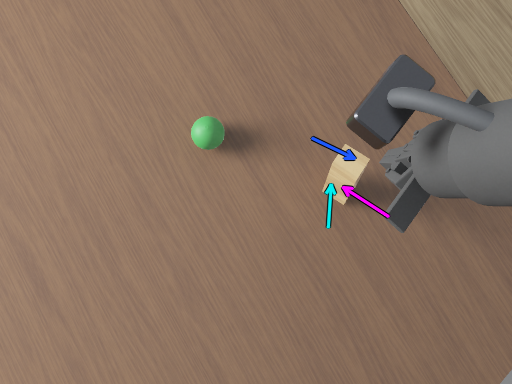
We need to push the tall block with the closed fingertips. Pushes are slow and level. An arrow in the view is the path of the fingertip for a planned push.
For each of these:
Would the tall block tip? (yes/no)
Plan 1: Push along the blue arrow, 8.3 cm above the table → yes
